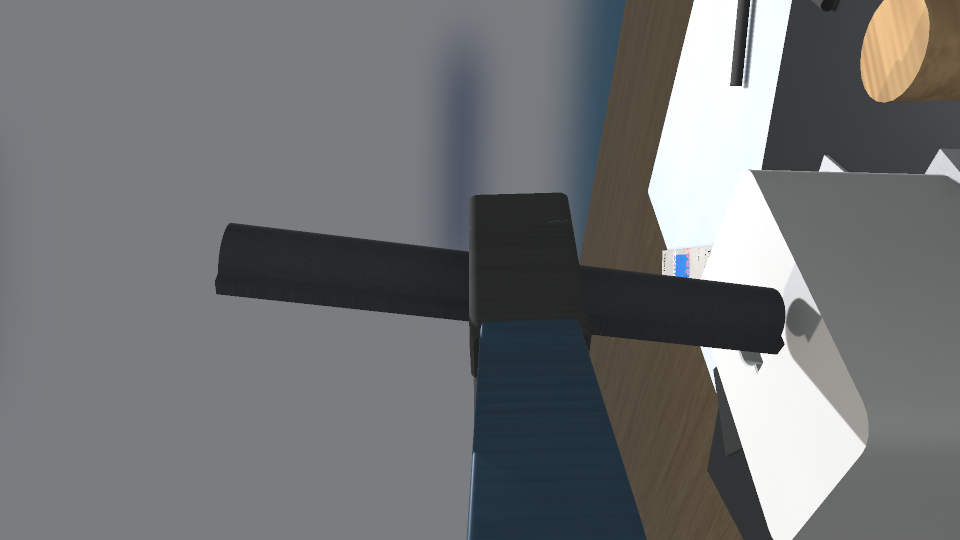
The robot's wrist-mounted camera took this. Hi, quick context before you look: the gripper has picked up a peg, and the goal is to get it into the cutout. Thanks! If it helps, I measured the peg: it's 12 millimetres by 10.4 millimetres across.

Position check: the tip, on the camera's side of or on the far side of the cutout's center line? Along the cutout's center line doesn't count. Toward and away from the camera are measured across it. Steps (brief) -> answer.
Tip at (768, 318), cutout at (748, 338)
Gap along the axis ≈ 4.0 mm
Pushed straight in, it lands at (790, 318)
Its miss has a component of 42.3 px towards the camera
Scale that way ≈ 2.5 px/mm
Offset = 42.3 / 2.5 = 16.9 mm
Answer: camera's side
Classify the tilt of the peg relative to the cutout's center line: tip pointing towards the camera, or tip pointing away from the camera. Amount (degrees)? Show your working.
If it were straight, the peg would be seen about 65° from end-on
It's seen about 60° from end-on
Its tail end leans 65 - 60 = 5° towards the camera, so its tip points away from the camera
Answer: away, 5 deg
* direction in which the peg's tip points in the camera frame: [0.99, 0.12, 0.12]
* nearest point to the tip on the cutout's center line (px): (728, 337)
